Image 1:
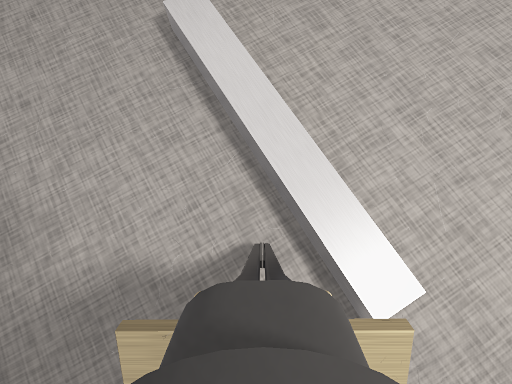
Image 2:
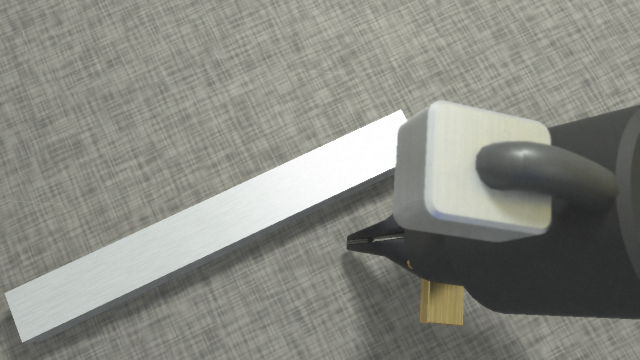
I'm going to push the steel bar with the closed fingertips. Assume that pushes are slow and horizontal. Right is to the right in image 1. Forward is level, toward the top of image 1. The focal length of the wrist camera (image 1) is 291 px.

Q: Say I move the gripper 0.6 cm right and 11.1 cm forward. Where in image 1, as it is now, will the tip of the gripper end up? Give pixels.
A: (269, 84)

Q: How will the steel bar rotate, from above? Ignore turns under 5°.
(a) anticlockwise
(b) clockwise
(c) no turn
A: c

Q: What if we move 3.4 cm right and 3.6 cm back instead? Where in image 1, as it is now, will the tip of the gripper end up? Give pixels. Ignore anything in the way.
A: (327, 314)

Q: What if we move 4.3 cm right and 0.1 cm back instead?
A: (338, 247)
